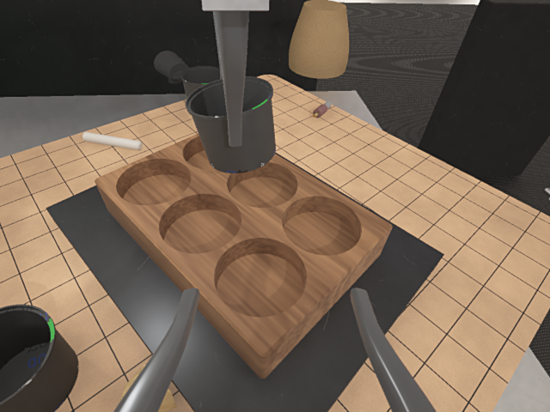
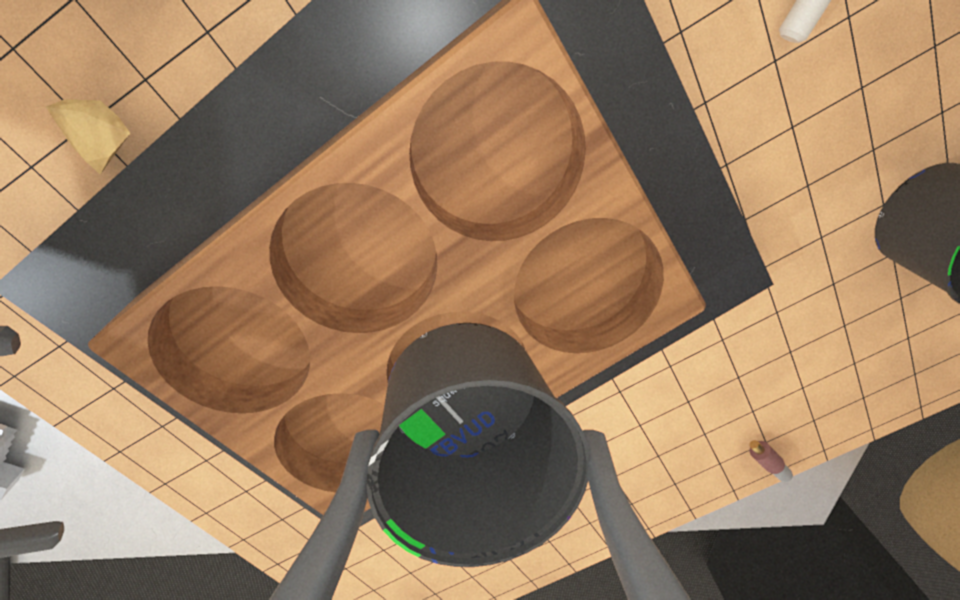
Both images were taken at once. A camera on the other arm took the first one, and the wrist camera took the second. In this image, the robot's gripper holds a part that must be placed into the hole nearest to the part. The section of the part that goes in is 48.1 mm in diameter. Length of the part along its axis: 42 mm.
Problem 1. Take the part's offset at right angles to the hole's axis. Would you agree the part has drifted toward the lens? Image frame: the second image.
Yes
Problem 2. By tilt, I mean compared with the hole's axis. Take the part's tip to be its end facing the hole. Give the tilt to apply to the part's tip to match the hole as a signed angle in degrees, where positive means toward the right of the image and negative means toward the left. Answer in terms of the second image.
+3°
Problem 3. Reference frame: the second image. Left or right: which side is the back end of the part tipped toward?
Right
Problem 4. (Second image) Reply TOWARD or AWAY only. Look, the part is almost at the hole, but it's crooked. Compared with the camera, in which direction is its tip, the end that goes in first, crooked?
AWAY
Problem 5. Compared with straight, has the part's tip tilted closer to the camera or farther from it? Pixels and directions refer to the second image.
Farther from the camera.
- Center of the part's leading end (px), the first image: [242, 152]
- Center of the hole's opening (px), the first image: [262, 182]
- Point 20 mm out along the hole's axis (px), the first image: [262, 162]
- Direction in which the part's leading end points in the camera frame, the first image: [0.12, 0.71, 0.69]
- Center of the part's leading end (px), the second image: [463, 392]
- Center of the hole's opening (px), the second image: [458, 373]
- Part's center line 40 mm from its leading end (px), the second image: [480, 474]
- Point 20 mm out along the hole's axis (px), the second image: [461, 407]
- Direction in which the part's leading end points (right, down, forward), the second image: [-0.13, -0.33, 0.93]
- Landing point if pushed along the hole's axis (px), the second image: [458, 340]
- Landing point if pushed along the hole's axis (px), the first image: [243, 184]
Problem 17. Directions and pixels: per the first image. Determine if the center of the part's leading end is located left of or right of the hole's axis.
Left
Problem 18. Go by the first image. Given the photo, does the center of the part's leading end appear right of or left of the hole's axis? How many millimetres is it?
Left, 15 mm
